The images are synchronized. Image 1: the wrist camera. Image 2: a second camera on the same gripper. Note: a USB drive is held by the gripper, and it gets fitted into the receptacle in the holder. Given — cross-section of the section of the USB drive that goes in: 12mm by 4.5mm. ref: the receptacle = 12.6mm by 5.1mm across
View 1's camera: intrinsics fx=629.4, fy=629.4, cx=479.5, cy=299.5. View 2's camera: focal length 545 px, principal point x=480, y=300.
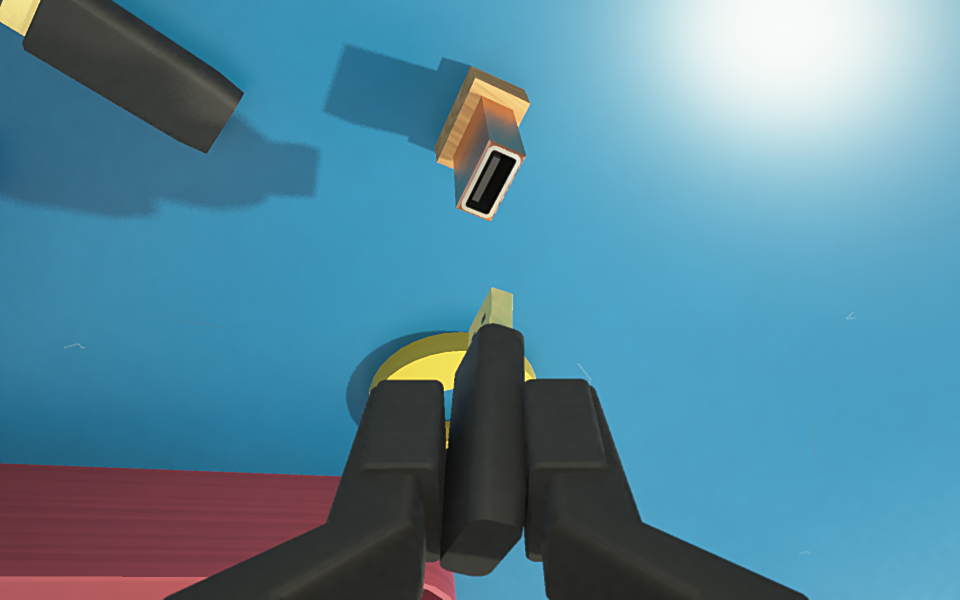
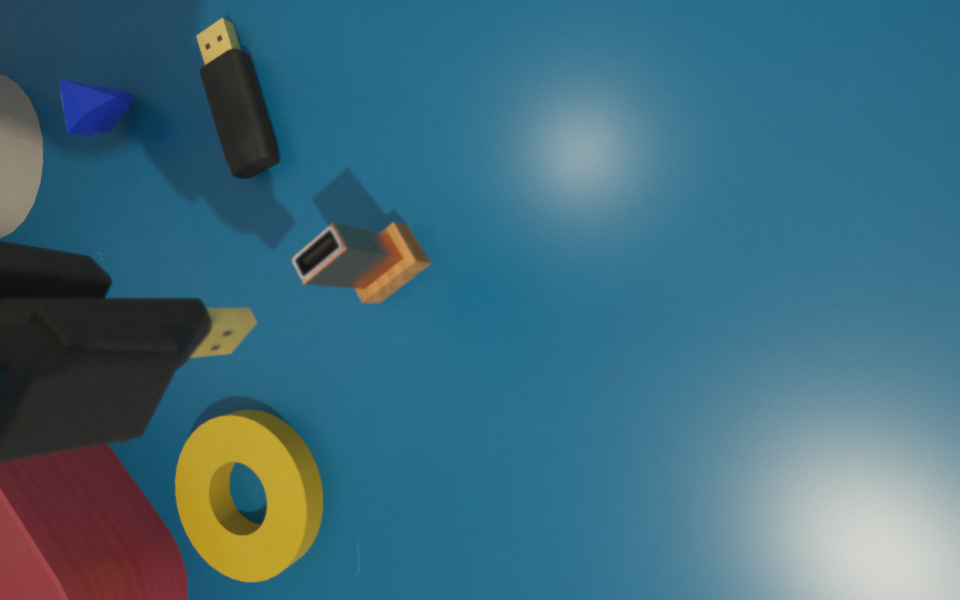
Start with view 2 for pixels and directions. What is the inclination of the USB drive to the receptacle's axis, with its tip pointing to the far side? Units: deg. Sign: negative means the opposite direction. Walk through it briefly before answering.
If it were straight, the USB drive would be seen about 46° from end-on
It's seen about 54° from end-on
Its rear end leans 54 - 46 = 8° to the far side, so its tip points to the near side
So: -8

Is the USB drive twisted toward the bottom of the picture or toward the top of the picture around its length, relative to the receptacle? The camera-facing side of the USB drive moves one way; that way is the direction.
Up

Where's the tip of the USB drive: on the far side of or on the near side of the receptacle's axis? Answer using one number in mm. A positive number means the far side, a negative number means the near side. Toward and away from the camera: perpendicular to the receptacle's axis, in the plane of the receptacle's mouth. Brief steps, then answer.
View 2: tip at x=240, y=330, receptacle at x=316, y=253
View 1: tip at x=490, y=311, receptacle at x=490, y=183
Let g be the gap along the axis, d the offset away from view 2's camera, and s the offset downward in view 2
s ≈ 18.9 mm
In view 2 it looks 13.9 mm out along the axis: 0.64 g + 0.76 d - 0.08 s = 13.9
In view 1 it looks -3.8 mm across the axis (right is positive): -0.94 d + 0.33 s = -3.8
Solving: g = 11.4 mm, d = 10.7 mm
So: 10.7

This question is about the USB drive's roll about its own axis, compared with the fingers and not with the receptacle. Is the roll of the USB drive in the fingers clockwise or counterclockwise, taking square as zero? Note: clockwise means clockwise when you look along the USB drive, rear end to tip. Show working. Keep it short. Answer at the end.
Across its tip, its midline runs from x=236, y=322 to x=244, y=338
Square in the fingers, that would run from x=235, y=325 to x=246, y=336
So it's rolled about 22° clockwise
So: Clockwise

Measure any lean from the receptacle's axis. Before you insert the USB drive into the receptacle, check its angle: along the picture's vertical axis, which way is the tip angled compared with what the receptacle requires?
Up

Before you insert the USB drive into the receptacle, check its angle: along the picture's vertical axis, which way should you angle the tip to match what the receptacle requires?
Down

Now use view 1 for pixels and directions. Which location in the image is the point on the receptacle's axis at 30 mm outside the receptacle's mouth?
x=503, y=268

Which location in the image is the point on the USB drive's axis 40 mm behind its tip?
x=482, y=493

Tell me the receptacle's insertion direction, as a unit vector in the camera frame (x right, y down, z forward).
[-0.05, -0.58, 0.81]

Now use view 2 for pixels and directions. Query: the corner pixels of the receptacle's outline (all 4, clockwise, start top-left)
x=294, y=259, x=330, y=229, x=339, y=246, x=303, y=277

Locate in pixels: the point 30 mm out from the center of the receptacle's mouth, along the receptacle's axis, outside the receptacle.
x=210, y=236

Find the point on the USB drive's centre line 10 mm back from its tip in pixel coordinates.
x=198, y=333

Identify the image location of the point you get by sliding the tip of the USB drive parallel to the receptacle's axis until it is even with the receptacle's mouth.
x=277, y=329

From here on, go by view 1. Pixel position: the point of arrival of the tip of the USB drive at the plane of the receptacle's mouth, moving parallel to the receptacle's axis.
x=486, y=279

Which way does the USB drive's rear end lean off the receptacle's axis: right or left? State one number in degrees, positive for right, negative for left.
-6

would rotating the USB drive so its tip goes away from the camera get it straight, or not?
yes

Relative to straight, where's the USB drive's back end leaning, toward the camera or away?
It's leaning away from the camera.
